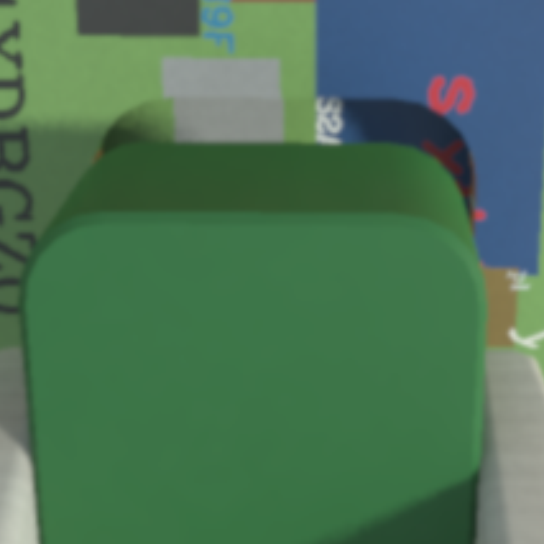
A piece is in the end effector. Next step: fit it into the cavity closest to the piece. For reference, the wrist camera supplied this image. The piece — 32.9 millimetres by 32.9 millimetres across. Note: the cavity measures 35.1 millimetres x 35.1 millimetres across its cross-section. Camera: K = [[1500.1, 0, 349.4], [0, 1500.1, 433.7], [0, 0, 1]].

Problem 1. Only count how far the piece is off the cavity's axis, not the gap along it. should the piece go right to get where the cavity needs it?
yes
